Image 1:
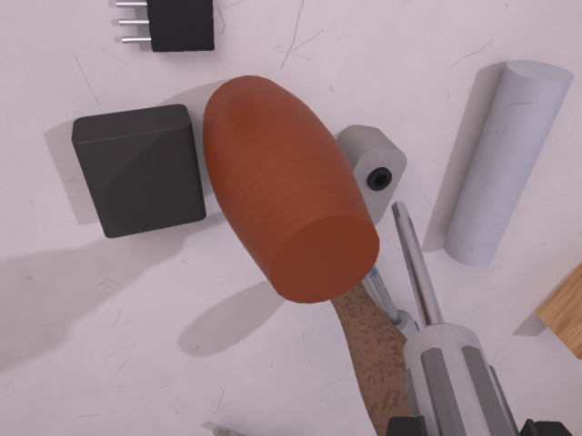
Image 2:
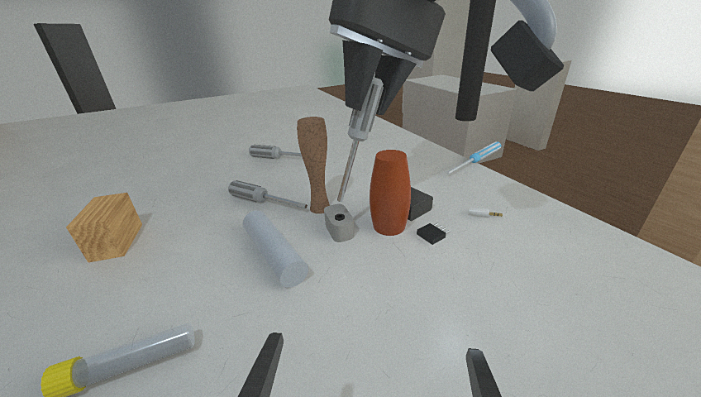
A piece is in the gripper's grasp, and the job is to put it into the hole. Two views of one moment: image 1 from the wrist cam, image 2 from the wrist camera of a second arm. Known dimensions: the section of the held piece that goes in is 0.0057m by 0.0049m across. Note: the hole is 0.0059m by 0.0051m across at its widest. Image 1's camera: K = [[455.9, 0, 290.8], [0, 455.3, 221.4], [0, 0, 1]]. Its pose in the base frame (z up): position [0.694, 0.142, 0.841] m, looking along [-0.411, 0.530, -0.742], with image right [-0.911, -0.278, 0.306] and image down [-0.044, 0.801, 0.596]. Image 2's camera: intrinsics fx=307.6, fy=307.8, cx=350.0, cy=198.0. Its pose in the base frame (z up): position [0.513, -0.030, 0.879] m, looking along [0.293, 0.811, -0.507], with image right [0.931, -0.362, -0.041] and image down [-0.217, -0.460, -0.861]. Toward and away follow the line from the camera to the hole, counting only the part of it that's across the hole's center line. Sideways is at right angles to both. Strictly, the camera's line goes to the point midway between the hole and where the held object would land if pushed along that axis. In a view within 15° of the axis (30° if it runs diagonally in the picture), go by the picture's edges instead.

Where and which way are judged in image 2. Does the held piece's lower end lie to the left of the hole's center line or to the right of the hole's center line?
right
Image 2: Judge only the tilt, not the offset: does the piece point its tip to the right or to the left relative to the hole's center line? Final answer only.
left
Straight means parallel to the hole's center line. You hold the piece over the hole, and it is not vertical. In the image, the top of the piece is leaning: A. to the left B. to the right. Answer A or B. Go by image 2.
B
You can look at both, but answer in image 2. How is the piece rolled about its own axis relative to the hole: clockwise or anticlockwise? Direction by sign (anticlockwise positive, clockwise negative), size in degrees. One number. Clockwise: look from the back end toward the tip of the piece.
16
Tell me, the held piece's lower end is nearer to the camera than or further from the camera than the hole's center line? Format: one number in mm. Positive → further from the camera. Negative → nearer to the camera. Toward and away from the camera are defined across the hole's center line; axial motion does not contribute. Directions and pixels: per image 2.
0.8
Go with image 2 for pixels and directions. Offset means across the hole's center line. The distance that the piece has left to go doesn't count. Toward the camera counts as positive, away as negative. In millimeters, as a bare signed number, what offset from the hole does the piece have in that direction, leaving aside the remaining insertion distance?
-0.8
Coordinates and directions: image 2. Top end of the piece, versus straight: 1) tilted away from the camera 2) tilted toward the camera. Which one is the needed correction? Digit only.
2
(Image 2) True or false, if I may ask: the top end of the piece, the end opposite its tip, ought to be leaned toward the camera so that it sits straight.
True
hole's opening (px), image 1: (380, 180)
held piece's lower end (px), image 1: (398, 206)
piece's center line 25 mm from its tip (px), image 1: (411, 249)
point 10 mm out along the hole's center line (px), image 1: (392, 194)
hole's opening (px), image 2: (339, 216)
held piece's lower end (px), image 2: (339, 200)
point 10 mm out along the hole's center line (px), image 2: (339, 207)
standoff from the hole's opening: 17.5 mm
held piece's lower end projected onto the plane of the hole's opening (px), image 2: (340, 215)
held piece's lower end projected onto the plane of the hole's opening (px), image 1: (377, 181)
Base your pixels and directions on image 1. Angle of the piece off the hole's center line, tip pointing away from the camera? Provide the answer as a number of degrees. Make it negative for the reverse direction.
15
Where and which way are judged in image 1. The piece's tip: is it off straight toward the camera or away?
Away, by 15°.
